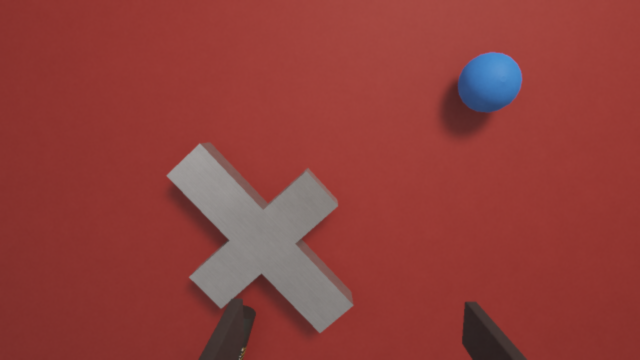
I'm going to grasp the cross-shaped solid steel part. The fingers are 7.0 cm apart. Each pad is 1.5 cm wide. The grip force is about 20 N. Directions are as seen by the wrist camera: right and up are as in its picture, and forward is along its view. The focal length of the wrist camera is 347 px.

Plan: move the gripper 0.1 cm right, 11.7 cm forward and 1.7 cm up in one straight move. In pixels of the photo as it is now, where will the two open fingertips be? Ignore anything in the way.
(284, 221) and (390, 222)

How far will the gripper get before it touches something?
About 10.5 cm
